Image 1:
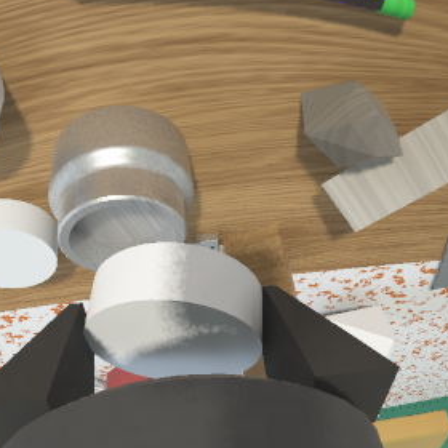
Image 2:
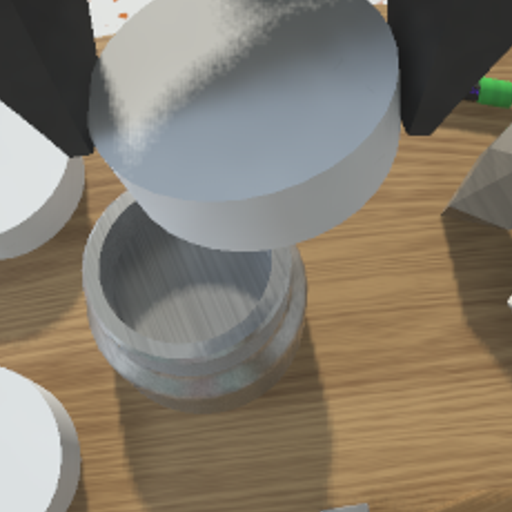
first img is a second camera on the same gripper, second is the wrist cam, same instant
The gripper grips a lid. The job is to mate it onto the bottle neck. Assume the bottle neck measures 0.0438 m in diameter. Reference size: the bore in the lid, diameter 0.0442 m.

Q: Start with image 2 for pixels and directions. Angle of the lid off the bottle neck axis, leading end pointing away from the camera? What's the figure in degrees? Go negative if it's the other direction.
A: -4

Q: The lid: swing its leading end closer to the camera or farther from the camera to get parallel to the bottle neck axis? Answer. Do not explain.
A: farther

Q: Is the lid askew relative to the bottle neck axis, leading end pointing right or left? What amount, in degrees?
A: 9 deg right

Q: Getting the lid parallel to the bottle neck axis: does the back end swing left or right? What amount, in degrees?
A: 9 deg right

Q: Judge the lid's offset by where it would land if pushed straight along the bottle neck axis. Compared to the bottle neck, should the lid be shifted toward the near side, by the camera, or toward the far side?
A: Toward the near side, 9 mm.

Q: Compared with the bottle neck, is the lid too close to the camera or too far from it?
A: Too far
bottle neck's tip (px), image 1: (122,240)
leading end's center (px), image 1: (177,295)
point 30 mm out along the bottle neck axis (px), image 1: (124,320)
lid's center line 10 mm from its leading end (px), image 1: (174,326)
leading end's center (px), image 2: (257,127)
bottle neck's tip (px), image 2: (183,259)
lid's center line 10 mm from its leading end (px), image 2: (244,92)
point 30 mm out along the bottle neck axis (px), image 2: (159,191)
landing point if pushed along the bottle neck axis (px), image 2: (261,204)
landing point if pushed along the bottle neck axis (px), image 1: (169,214)

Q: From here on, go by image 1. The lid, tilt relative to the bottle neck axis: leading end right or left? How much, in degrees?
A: 10 deg right

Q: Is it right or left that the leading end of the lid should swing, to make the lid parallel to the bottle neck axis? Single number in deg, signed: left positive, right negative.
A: +10
